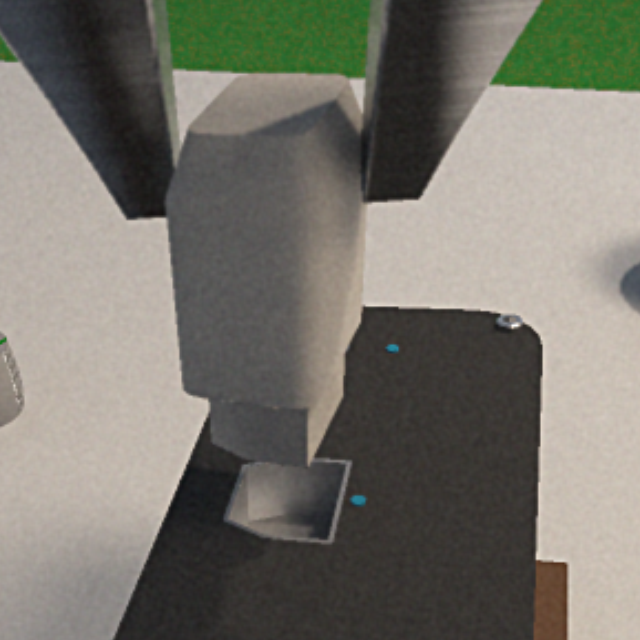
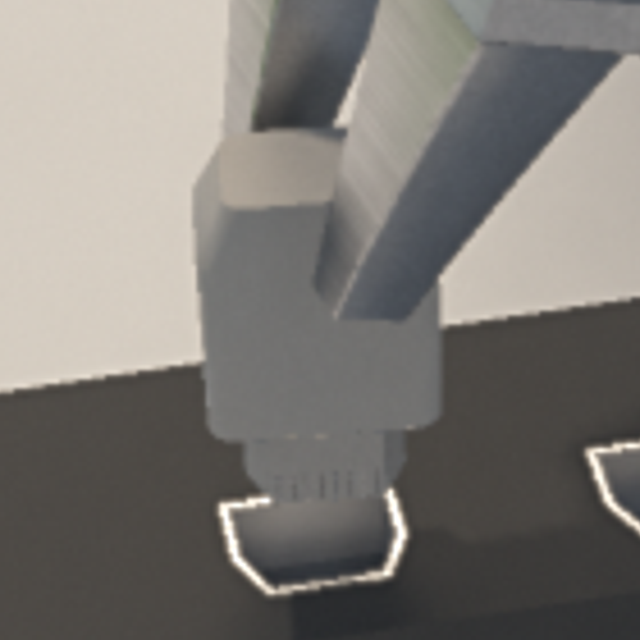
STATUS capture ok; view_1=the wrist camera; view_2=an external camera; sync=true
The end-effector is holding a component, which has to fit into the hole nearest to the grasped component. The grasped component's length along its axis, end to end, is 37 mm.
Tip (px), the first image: (275, 425)
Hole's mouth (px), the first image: (287, 496)
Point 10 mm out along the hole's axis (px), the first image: (286, 433)
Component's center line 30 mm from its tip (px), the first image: (271, 176)
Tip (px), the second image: (325, 460)
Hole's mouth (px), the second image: (316, 538)
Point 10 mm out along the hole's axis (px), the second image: (313, 467)
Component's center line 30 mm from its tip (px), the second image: (313, 224)
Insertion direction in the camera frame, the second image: [0.07, 0.68, 0.73]
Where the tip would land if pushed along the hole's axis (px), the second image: (329, 544)
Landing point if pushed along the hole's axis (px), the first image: (276, 500)
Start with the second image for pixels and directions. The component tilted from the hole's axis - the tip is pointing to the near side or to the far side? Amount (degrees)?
0°
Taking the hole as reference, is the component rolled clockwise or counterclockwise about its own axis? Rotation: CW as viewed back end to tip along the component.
Clockwise
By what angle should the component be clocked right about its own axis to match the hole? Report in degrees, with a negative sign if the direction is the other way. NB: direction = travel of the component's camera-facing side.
7
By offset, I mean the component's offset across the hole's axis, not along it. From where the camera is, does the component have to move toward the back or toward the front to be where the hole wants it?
back
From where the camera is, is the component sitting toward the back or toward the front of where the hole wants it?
front
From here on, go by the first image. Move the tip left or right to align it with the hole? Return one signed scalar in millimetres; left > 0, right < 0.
-1.4
